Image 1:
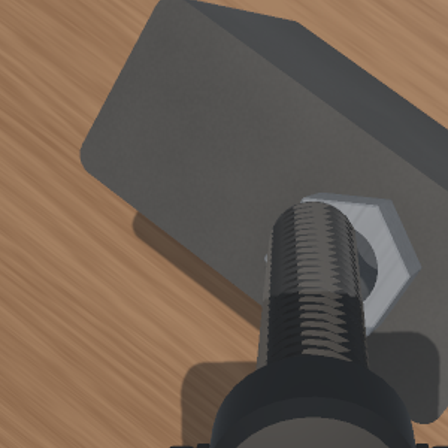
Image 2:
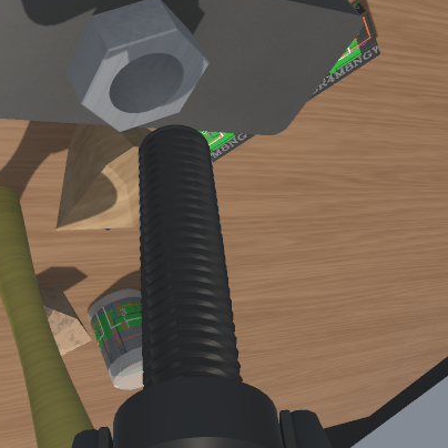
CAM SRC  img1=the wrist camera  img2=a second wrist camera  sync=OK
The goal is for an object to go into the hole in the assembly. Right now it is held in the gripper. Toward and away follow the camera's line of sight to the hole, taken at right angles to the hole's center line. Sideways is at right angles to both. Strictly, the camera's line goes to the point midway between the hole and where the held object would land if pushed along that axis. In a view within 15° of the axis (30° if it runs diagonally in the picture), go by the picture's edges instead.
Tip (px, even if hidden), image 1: (312, 240)
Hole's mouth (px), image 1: (334, 267)
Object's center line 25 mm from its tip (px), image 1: (312, 300)
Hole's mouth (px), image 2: (147, 84)
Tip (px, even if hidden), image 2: (174, 151)
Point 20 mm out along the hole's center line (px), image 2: (182, 150)
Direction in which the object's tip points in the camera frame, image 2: [-0.04, -0.68, 0.74]
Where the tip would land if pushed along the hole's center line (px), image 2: (150, 106)
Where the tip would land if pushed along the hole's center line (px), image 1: (335, 230)
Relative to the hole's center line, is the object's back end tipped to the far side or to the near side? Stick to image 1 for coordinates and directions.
Near side
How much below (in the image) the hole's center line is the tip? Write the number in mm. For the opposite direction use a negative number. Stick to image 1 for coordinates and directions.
-7
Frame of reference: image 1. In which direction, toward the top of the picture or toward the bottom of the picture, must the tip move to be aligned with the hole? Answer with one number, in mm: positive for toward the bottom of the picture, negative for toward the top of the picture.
7
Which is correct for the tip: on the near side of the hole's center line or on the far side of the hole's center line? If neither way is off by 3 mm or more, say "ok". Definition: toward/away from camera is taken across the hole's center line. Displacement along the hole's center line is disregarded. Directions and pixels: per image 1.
Near side
